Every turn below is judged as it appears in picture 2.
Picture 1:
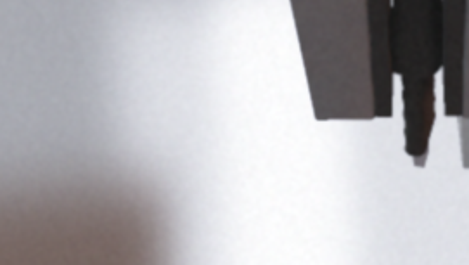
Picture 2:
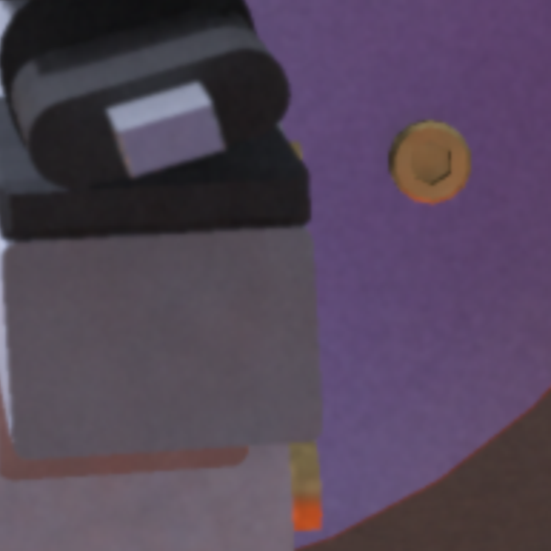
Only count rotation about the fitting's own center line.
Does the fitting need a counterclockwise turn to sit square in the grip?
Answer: No
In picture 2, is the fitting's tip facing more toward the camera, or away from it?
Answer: Toward
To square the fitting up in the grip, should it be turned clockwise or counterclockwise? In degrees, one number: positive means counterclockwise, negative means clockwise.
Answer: -13.7
